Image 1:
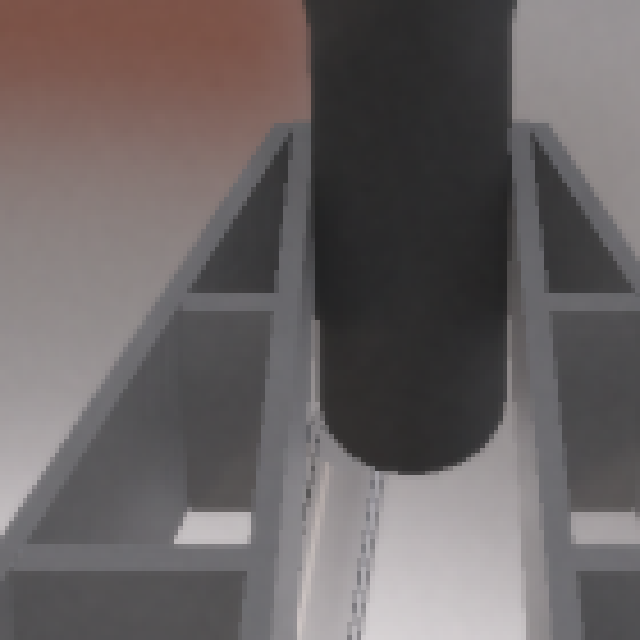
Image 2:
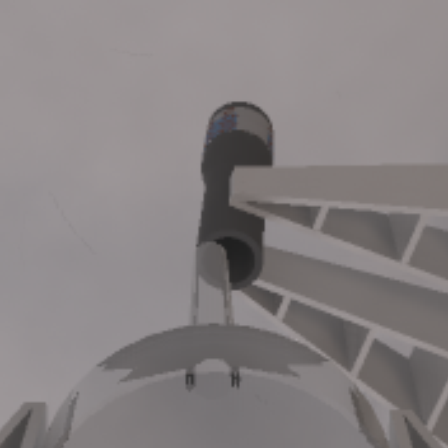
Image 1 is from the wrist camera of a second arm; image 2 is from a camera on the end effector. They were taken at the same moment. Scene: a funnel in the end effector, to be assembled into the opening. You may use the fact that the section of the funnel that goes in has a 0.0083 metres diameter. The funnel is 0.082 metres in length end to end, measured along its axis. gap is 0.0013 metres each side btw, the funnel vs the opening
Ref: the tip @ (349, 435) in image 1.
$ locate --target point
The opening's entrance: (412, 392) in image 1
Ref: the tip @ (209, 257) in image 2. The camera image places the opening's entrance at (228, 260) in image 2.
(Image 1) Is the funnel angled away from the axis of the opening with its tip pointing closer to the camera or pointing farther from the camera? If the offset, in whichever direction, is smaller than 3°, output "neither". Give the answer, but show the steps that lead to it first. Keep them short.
Tip at (349, 435)
20 mm back along its center line: (318, 624)
If it were straight, that would be at (353, 619)
The difference has a component of 5.5 px closer to the camera
At about 11.67 px/mm, that's 5.5 / 11.67 = 0.5 mm
Its back end leans asin(0.5 / 20) = 1° that way, so its tip points farther from the camera
So: neither

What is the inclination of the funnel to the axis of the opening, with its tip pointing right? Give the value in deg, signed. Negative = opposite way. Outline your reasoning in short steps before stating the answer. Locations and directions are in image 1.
Tip at (349, 435)
20 mm back along its center line: (318, 624)
If it were straight, that would be at (353, 619)
The difference has a component of 35.0 px left
At about 12.18 px/mm, that's 35.0 / 12.18 = 2.9 mm
Its back end leans asin(2.9 / 20) = 8° that way, so its tip points right
So: 8

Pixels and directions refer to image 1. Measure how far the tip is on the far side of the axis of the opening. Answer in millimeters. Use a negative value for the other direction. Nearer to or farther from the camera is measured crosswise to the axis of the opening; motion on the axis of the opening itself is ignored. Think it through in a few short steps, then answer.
Image 1: tip at (349, 435), opening at (412, 392)
Image 2: tip at (209, 257), opening at (228, 260)
Let g be the gap along the axis, d the offset away from image 1's camera, and s the offset to the right in image 1
s ≈ -4.9 mm
In image 1 it looks 2.9 mm out along the axis: 0.67 g - 0.74 d - 0.02 s = 2.9
In image 2 it looks -3.7 mm across the axis (right is positive): -0.96 d - 0.28 s = -3.7
Solving: g = 10.0 mm, d = 5.3 mm
So: 5.3
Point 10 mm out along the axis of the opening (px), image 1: (413, 492)
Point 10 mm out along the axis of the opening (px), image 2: (226, 287)
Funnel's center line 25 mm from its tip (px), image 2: (211, 317)
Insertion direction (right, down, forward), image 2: [0.06, -0.29, 0.96]
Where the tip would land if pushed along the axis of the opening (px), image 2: (213, 232)
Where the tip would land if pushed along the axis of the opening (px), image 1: (347, 336)
